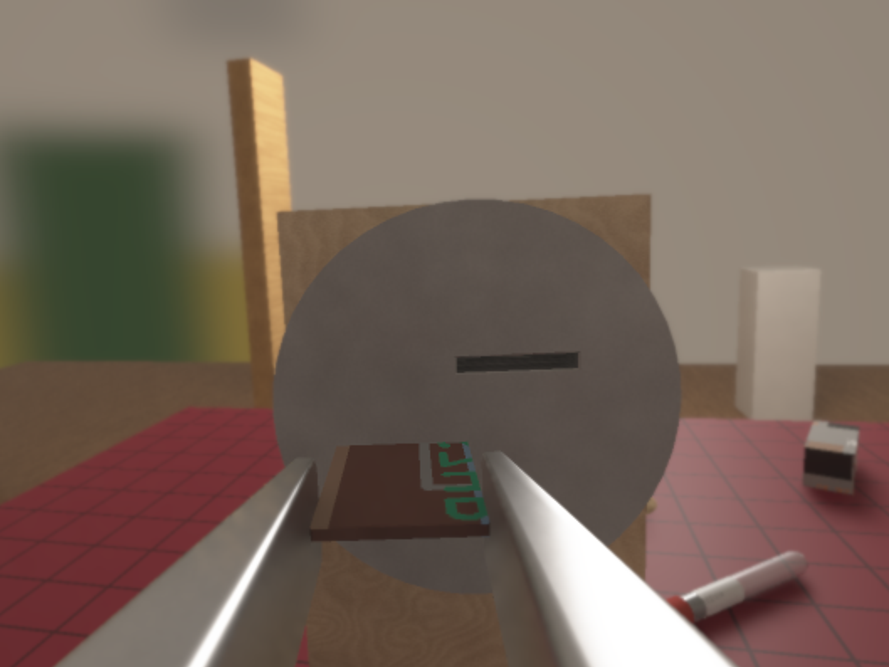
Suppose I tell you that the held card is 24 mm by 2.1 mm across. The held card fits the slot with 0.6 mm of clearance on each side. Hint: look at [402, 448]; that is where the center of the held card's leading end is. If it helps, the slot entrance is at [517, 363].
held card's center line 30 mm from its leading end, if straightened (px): [399, 525]
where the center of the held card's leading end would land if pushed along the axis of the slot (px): [403, 420]
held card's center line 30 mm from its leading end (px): [399, 525]
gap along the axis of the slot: 17.3 mm
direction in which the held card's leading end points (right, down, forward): [0.02, -0.15, 0.99]
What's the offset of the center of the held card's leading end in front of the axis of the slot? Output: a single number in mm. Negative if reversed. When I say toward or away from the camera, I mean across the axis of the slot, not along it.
-5.0
